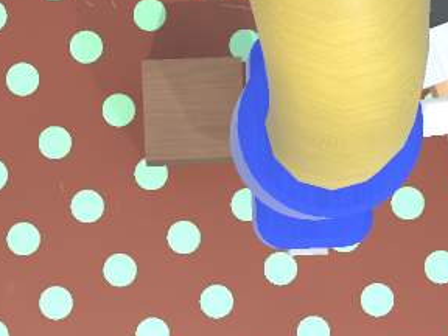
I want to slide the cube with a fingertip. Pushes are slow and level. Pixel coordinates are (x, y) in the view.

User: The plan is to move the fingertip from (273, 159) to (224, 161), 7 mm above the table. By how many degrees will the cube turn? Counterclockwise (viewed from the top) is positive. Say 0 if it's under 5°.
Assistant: -8
